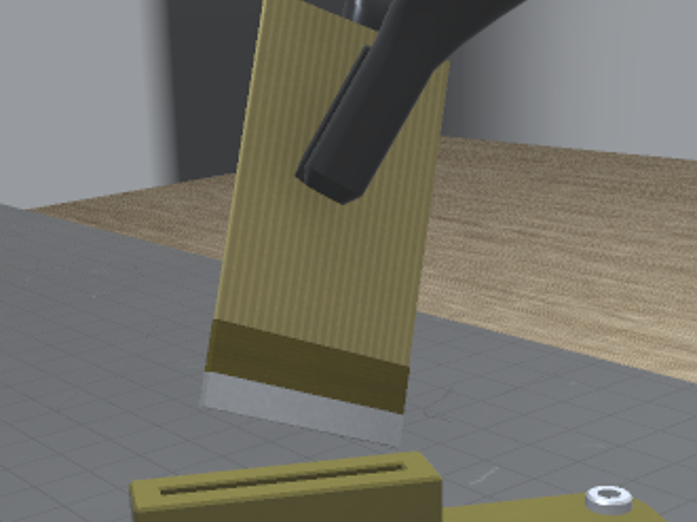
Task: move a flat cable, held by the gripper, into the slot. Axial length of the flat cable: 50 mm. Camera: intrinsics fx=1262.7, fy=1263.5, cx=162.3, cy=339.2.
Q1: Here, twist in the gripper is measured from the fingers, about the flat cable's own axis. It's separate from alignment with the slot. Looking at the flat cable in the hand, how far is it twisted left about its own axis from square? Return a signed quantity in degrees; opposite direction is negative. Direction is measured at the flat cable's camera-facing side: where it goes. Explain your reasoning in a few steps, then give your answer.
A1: Across its bottom, its midline runs from [202, 406] to [395, 447]
Square in the fingers, that would run from [187, 407] to [416, 447]
So it's rolled about 19° right
=> -19

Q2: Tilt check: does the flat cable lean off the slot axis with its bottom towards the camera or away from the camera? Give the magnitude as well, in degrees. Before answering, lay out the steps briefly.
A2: If it were straight, the flat cable would be seen about 69° from end-on
It's seen about 94° from end-on
Its tail end leans 94 - 69 = 25° away from the camera, so its bottom points towards the camera
=> 25° towards

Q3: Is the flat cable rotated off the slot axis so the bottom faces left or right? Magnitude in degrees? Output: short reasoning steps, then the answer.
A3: Bottom at [303, 427]
30 mm back along its center line: [339, 181]
If it were straight, that would be at [293, 173]
The difference has a component of 48.6 px right
At about 8.71 px/mm, that's 48.6 / 8.71 = 5.6 mm
Its tail end leans asin(5.6 / 30) = 11° that way, so its bottom points left
=> 11° left

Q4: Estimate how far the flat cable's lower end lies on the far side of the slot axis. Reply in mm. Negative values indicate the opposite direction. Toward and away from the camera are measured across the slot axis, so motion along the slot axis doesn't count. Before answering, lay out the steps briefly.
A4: Bottom at [303, 427], slot at [282, 478]
Gap along the axis ≈ 6.0 mm
Pushed straight in, it lands at [305, 475]
Its miss has a component of 2.3 px away from the camera
Scale that way ≈ 3.29 px/mm
Offset = 2.3 / 3.29 = 0.7 mm
=> 0.7

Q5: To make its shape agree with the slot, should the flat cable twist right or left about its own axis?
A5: left

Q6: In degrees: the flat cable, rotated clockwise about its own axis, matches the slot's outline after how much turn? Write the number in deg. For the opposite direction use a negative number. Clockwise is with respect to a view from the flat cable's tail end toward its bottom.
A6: 23
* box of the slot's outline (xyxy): [159, 462, 405, 494]
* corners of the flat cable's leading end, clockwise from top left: [199, 406], [204, 406], [398, 447], [392, 446]
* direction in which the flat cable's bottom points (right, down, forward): [-0.16, 0.98, -0.13]
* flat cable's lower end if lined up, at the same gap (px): [280, 430]
